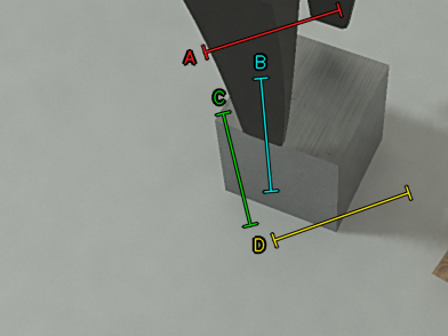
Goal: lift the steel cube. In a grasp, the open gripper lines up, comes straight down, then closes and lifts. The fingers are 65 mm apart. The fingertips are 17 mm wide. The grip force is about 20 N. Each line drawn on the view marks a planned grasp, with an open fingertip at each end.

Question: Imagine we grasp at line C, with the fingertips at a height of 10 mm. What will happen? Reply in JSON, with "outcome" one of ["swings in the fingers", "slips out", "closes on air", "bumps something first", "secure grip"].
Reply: {"outcome": "slips out"}
